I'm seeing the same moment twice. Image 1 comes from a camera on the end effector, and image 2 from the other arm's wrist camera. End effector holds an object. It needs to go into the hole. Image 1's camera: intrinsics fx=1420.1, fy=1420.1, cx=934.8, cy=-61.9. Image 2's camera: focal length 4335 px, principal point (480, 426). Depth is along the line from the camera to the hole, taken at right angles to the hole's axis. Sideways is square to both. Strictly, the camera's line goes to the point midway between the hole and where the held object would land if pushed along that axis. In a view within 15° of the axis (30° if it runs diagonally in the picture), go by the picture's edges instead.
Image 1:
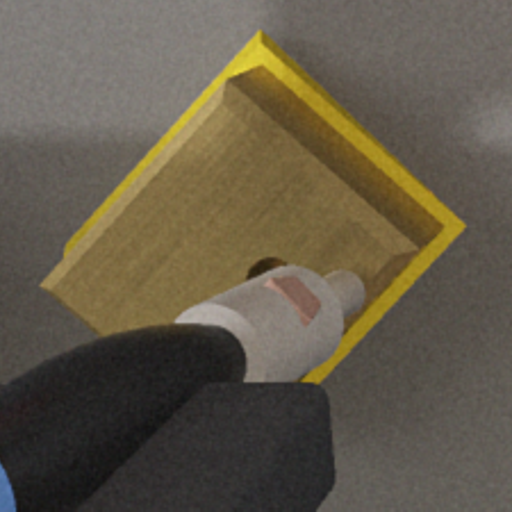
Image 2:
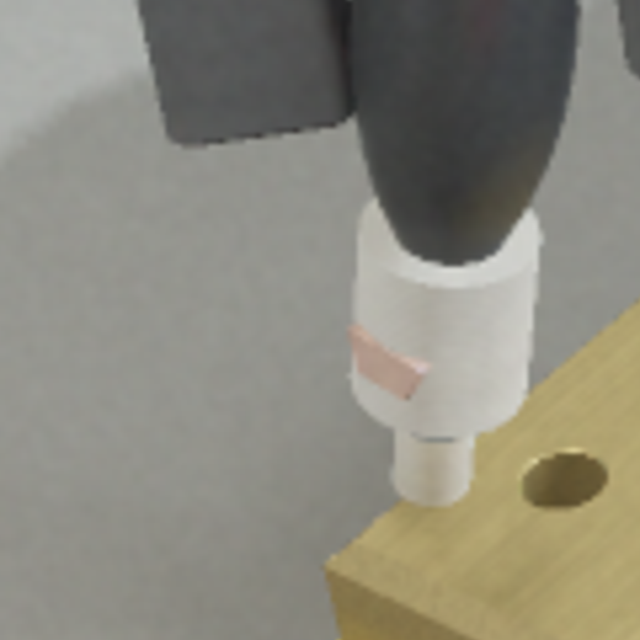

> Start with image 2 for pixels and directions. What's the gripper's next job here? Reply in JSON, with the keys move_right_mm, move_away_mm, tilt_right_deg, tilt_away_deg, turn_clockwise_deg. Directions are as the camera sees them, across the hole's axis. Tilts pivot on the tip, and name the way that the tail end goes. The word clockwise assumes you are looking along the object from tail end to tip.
{"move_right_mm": 6.9, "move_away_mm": -1.2, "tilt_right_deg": -12, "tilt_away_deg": 2, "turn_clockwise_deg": 0}
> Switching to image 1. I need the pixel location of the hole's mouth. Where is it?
(271, 283)
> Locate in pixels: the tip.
(345, 291)
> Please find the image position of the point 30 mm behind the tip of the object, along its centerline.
(85, 428)
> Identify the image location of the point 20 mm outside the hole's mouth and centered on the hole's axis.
(152, 372)
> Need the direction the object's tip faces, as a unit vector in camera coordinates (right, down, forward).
[0.21, -0.08, 0.97]
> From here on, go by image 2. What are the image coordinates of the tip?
(431, 482)
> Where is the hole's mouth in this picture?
(563, 479)
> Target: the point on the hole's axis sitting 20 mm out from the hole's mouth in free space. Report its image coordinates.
(507, 179)
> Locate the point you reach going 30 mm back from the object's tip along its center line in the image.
(465, 20)
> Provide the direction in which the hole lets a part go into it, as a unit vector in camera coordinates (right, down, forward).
[0.15, 0.77, 0.63]
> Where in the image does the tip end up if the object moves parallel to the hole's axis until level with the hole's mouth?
(433, 490)
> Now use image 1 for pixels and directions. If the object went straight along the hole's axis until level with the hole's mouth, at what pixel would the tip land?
(348, 289)
